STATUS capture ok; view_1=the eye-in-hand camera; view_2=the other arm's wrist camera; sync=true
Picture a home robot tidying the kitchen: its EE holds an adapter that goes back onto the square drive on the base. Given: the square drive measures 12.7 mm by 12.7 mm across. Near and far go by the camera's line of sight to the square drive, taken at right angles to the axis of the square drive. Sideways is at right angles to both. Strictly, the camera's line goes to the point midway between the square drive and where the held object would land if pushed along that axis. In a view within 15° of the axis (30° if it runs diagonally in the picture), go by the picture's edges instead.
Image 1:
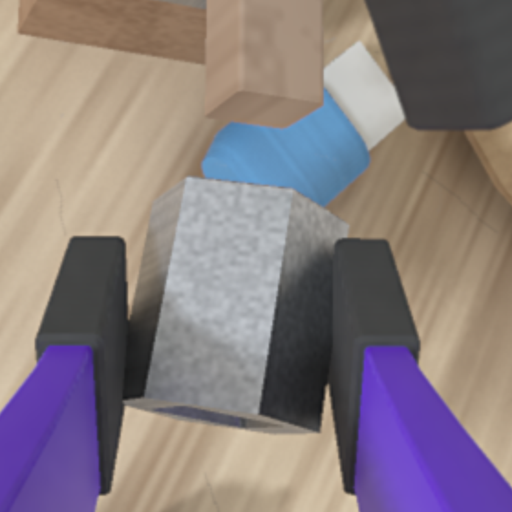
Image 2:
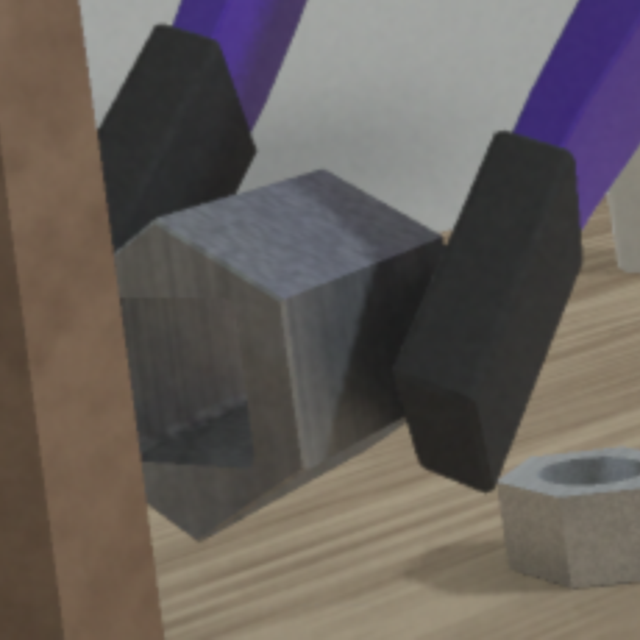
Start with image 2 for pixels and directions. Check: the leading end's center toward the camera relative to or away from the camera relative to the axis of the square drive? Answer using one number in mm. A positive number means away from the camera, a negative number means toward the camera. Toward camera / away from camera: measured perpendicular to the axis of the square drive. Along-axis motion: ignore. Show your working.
Image 2: leading end at (175, 380), square drive at (47, 488)
Image 1: leading end at (250, 210), square drive at (263, 110)
Let g be the gap along the axis, d the offset away from image 2's camera, and s the offset downward in image 2
s ≈ -2.4 mm
In image 2 it looks 12.7 mm out along the axis: 0.55 g - 0.84 d - 0.01 s = 12.7
In image 1 it looks 12.7 mm out along the axis: 0.95 g + 0.23 d + 0.21 s = 12.7
Solving: g = 15.2 mm, d = -5.2 mm
So: -5.2
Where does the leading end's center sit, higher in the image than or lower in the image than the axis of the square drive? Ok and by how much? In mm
Higher, 2.4 mm
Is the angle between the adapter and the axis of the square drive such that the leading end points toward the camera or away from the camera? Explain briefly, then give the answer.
Leading end at (175, 380)
20 mm back along its center line: (306, 325)
If it were straight, that would be at (271, 330)
The difference has a component of 35.0 px toward the camera
At about 10.34 px/mm, that's 35.0 / 10.34 = 3.4 mm
Its back end leans asin(3.4 / 20) = 10° that way, so its leading end points away from the camera
So: Away
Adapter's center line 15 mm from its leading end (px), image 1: (230, 325)
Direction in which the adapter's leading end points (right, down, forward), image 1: [0.15, -0.94, 0.29]
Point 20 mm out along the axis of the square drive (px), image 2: (166, 421)
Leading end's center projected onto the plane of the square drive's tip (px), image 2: (85, 428)
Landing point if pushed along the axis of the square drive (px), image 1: (250, 97)
